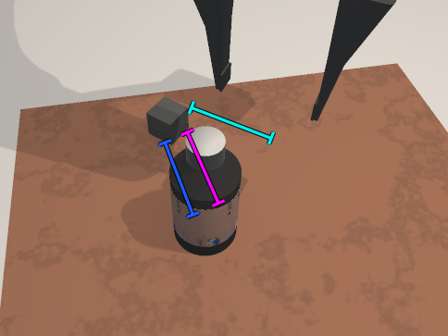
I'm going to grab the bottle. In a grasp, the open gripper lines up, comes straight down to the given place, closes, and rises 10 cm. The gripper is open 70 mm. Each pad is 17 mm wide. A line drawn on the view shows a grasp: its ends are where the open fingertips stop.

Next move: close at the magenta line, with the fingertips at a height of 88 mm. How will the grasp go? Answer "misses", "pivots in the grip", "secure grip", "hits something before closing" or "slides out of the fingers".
secure grip
